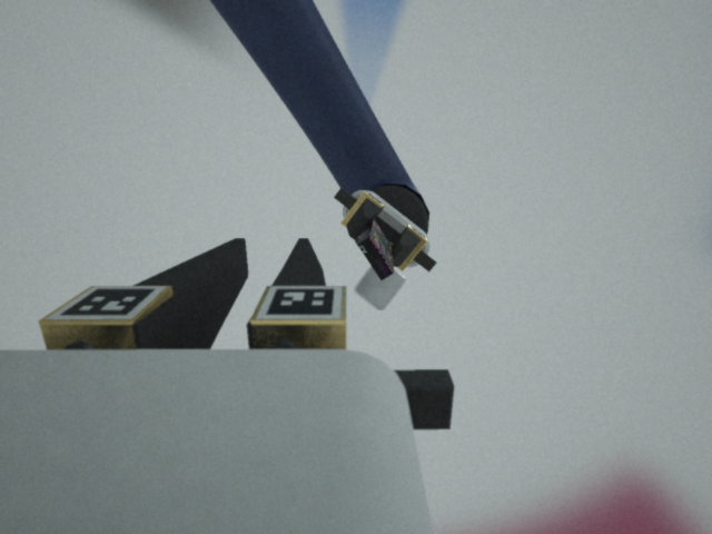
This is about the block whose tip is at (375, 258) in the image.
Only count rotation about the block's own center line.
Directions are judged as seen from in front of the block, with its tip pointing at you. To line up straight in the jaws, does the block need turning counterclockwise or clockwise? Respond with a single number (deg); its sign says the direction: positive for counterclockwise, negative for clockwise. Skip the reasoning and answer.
19.5
